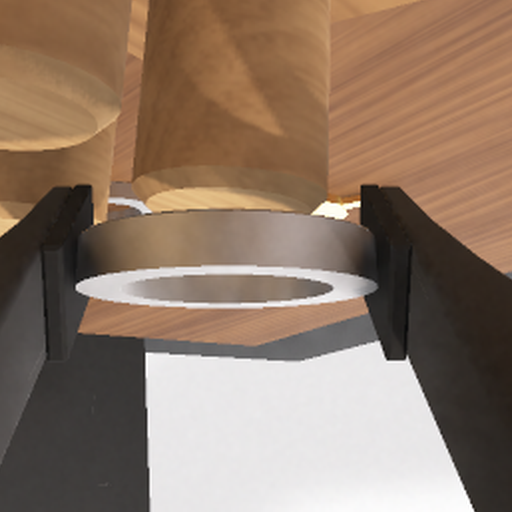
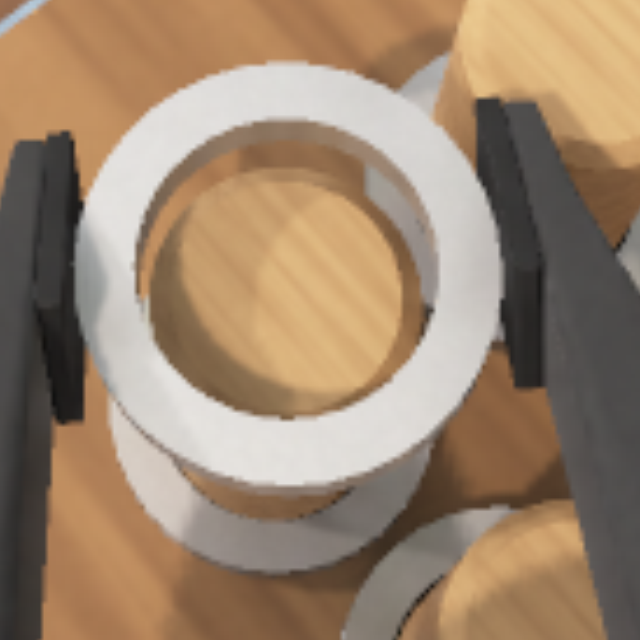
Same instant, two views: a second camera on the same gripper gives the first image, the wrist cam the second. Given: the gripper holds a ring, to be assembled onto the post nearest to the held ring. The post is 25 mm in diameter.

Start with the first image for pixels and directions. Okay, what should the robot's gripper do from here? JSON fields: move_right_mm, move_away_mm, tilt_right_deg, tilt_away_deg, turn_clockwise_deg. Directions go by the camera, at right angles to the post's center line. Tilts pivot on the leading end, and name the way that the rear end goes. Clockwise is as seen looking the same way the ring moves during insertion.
{"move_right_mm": 0.0, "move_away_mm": -0.1, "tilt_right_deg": -3, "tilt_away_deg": -1, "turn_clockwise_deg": 0}
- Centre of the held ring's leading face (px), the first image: (226, 241)
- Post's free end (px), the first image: (228, 209)
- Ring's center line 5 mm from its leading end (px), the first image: (226, 281)
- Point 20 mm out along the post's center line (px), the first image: (219, 374)
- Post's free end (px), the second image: (285, 294)
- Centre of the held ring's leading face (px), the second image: (287, 282)
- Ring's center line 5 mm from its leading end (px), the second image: (286, 267)
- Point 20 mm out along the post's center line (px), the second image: (293, 234)
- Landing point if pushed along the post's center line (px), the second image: (285, 293)
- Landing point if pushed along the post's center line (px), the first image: (228, 209)
